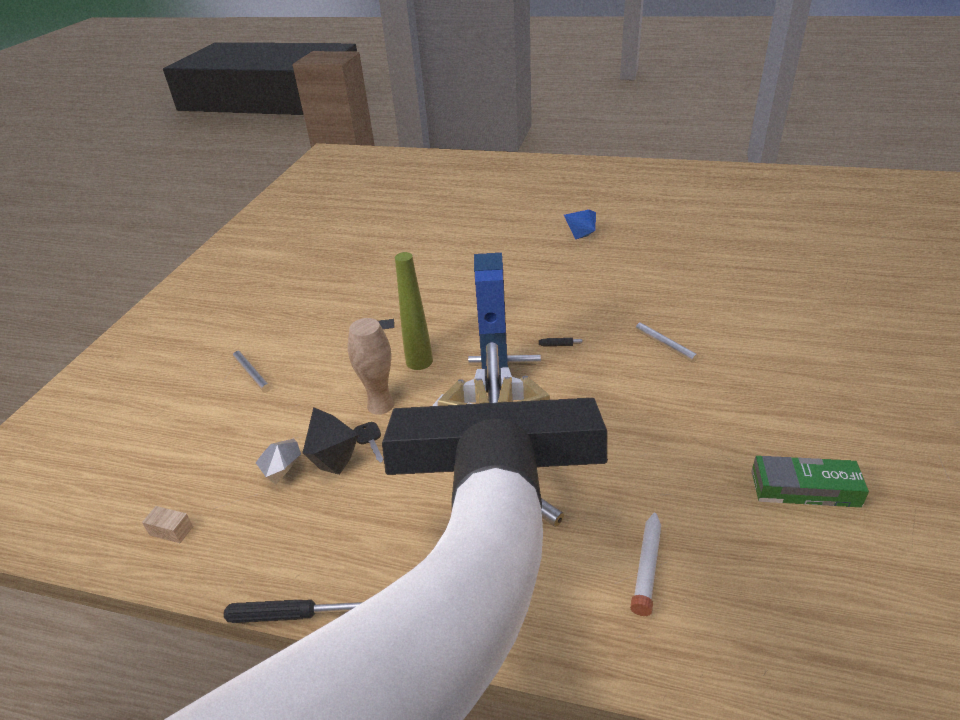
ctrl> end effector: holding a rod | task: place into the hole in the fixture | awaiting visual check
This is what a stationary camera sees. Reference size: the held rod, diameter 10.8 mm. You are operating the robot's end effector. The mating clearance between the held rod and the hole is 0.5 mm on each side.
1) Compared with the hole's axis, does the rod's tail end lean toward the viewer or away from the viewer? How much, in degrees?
Away, 3 degrees
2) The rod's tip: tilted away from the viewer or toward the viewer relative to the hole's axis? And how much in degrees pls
Toward, 3 degrees
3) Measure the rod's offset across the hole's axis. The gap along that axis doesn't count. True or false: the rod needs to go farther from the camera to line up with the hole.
False
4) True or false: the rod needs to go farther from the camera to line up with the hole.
False
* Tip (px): [491, 347]
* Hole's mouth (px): [490, 317]
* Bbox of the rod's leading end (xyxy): [486, 342, 497, 351]
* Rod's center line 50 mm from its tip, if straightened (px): [493, 382]
